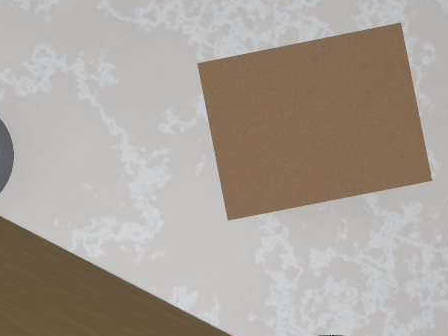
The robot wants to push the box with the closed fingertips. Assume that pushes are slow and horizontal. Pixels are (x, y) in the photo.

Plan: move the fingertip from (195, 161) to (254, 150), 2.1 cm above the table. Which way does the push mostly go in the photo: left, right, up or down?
right

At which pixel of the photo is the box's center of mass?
(314, 133)

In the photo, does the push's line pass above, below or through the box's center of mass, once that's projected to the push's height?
Through it

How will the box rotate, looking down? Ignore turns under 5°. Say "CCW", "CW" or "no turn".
no turn
